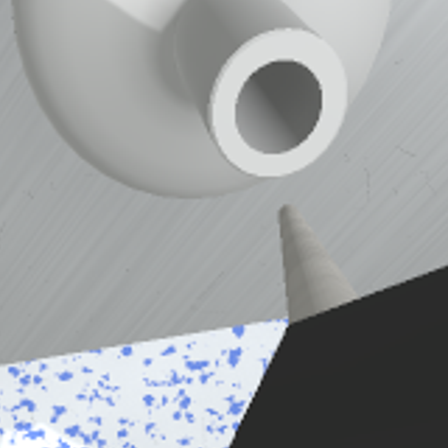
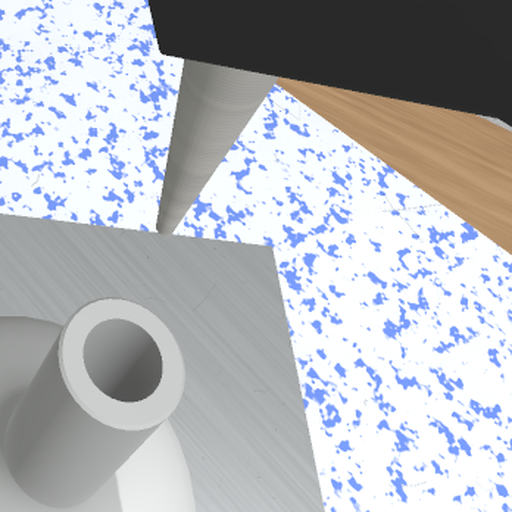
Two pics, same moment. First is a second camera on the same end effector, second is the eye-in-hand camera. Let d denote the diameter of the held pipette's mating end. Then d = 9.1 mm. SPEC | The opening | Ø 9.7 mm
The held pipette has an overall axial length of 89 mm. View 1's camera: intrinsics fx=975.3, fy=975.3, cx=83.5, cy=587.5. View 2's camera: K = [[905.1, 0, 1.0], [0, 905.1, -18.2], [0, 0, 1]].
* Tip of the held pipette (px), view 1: x=288, y=213
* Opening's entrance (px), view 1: x=278, y=108
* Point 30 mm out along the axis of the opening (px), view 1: x=347, y=203
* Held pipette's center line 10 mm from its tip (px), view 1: x=307, y=266
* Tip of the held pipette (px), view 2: x=164, y=228
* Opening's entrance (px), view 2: x=123, y=359
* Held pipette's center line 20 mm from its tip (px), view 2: x=214, y=105
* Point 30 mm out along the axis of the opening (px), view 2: x=214, y=237
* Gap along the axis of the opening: 23.8 mm
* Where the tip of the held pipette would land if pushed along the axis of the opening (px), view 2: x=101, y=324
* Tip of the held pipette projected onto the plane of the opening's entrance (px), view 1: x=244, y=137

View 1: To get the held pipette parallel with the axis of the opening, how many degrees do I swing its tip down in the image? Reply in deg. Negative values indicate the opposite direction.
+6

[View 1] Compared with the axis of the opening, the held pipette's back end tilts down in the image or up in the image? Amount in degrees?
Down, 6°

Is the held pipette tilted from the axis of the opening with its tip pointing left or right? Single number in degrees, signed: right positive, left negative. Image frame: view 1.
+1

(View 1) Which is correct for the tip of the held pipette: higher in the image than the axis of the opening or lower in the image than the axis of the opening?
Lower

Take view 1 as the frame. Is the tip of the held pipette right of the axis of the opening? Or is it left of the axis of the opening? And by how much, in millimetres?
Left, 3.5 mm

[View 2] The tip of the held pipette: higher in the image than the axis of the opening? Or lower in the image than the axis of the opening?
Higher

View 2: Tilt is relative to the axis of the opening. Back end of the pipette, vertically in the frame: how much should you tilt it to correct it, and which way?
3°, down

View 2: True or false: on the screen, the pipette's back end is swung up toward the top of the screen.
True
